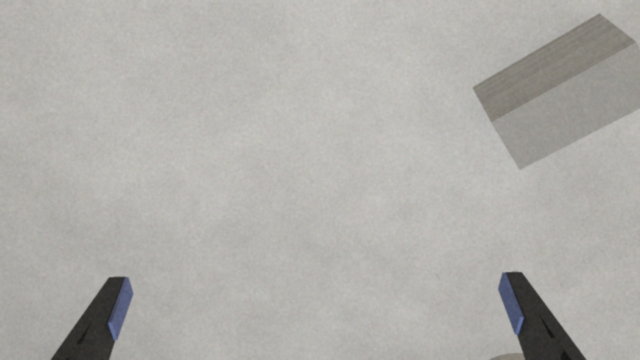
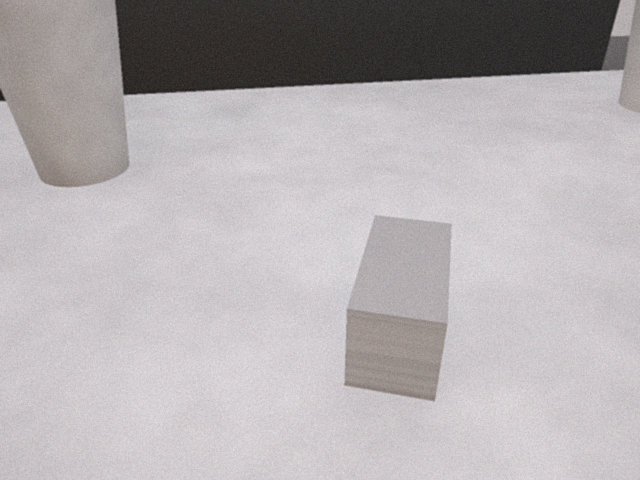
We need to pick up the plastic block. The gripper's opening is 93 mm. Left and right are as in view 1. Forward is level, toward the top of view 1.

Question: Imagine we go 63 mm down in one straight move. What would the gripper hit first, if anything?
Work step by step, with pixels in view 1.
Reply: Path of the gripper's tip: (316, 282) to (314, 149)
Height above the table: 112 mm to 50 mm
Nothing is in the way.
Answer: Nothing
